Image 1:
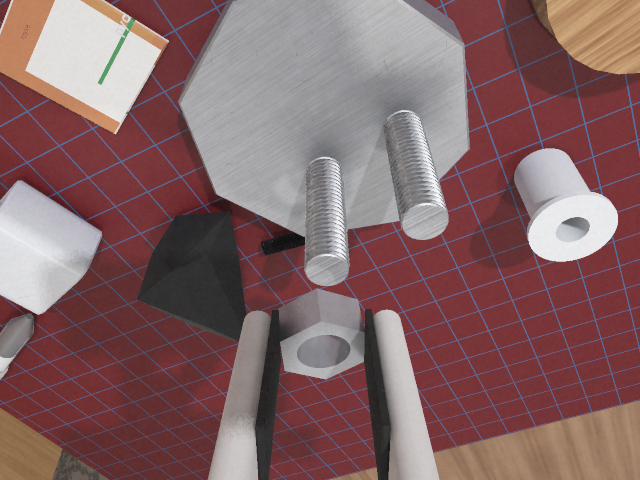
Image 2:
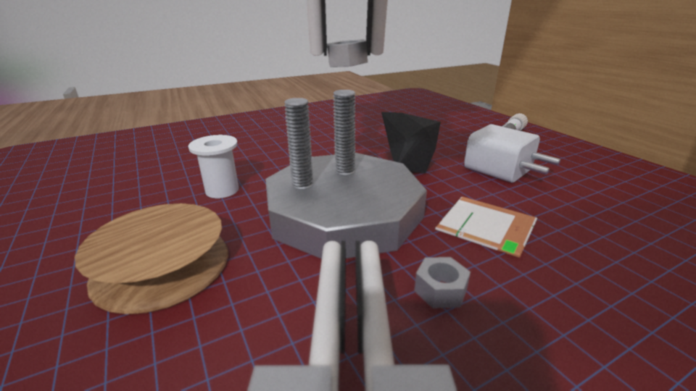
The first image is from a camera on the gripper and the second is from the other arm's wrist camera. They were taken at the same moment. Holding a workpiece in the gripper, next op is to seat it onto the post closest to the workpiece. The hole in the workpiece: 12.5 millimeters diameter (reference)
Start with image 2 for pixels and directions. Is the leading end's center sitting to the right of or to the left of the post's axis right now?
Right
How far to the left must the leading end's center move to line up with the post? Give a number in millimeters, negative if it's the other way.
2
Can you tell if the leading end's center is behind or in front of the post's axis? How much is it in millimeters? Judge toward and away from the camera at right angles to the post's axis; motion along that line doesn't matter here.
Behind, 3 mm
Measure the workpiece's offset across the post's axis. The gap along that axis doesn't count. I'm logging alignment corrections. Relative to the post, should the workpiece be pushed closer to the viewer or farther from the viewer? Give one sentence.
It should be pushed closer to the viewer.
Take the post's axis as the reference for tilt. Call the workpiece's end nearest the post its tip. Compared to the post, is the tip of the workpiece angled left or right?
Right.
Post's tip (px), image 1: (327, 271)
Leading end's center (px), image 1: (319, 318)
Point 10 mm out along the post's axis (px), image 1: (327, 299)
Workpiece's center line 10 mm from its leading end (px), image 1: (323, 351)
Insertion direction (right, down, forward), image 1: [-0.01, -0.65, 0.76]
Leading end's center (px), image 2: (348, 63)
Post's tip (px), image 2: (344, 92)
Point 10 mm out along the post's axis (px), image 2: (344, 72)
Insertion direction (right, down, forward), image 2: [0.01, 0.87, 0.49]
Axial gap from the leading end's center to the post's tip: 14 mm
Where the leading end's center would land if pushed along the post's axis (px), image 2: (348, 90)
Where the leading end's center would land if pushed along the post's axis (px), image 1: (318, 278)
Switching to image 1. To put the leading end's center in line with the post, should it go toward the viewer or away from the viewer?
Toward
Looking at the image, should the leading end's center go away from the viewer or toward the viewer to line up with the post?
Toward
